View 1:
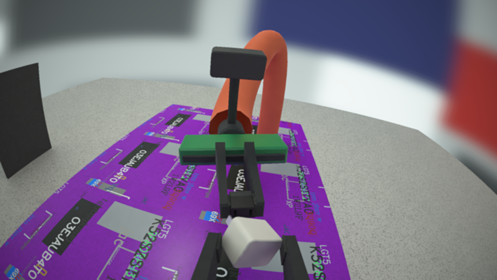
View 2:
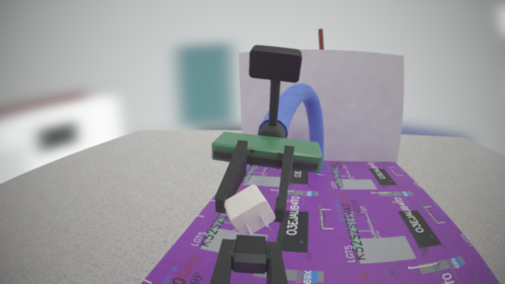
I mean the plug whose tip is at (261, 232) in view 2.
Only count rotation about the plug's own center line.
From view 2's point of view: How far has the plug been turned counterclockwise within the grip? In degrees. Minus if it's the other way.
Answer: 29
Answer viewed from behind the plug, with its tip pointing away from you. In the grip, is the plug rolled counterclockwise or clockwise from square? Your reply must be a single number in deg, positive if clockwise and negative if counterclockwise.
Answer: 29
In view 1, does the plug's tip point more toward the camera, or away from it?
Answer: away
